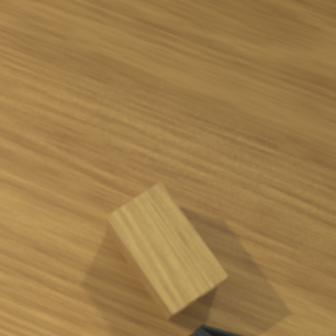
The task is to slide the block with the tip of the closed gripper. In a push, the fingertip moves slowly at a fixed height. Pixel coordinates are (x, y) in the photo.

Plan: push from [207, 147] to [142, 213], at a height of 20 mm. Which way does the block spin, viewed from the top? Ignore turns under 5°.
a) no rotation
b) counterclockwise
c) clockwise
b
